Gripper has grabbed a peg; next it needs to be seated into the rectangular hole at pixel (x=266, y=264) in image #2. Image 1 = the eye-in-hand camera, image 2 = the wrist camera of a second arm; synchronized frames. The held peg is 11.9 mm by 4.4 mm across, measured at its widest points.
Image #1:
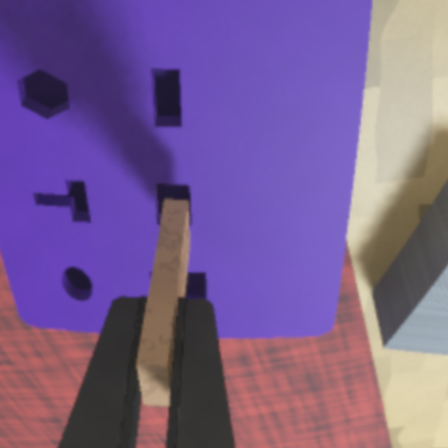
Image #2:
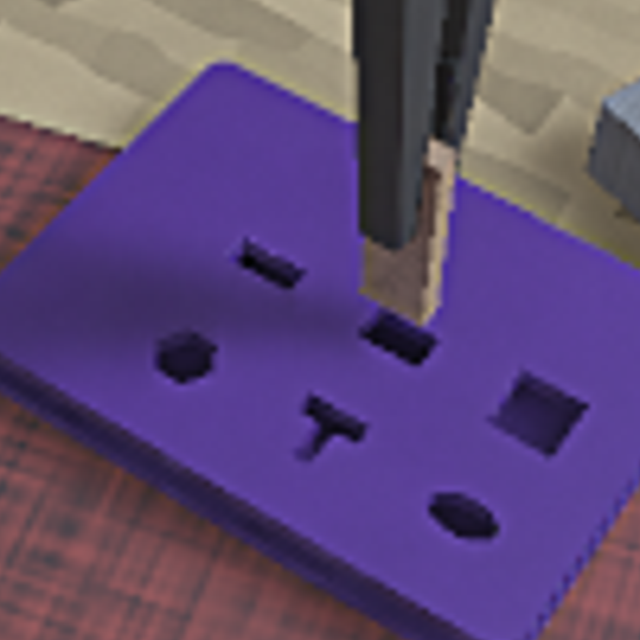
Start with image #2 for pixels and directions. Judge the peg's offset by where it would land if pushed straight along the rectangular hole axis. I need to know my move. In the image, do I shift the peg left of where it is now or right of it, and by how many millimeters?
Left of it, 21.9 mm
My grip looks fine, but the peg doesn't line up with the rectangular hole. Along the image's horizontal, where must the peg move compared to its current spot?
To the left of it.
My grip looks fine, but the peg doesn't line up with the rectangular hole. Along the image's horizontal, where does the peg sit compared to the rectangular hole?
To the right of it.
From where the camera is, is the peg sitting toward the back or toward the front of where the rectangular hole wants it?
front
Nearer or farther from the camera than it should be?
nearer
